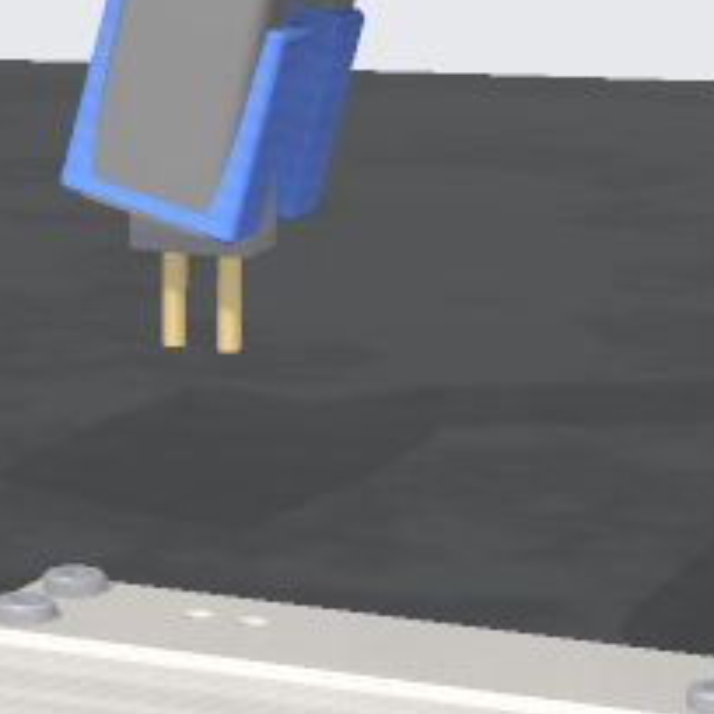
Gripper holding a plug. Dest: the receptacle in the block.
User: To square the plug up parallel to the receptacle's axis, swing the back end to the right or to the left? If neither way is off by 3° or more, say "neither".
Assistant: neither
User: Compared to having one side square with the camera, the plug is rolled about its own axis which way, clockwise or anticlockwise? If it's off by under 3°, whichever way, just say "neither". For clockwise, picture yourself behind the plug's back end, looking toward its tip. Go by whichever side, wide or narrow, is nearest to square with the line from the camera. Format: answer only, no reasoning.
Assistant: Clockwise
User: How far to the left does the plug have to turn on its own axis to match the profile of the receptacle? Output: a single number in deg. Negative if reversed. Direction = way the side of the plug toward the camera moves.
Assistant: +2
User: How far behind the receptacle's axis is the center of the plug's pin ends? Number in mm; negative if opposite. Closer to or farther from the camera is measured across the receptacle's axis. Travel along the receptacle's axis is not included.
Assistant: -3.4
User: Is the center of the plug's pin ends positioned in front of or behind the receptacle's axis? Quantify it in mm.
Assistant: In front, 3.4 mm
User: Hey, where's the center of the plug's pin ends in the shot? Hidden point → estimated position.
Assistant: (201, 346)
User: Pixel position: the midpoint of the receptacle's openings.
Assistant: (224, 618)
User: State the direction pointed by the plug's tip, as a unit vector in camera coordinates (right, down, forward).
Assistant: [-0.02, 0.99, 0.12]
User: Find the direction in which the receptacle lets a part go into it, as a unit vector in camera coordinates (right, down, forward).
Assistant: [-0.04, 1.00, 0.09]
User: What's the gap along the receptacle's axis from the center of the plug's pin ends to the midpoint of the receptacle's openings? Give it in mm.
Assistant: 24.8 mm
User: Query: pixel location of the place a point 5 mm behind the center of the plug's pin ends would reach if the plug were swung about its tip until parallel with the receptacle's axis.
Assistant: (203, 289)
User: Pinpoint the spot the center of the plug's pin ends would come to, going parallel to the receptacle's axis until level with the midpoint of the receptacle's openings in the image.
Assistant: (193, 628)
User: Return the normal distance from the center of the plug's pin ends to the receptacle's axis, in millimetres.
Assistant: 4.3 mm
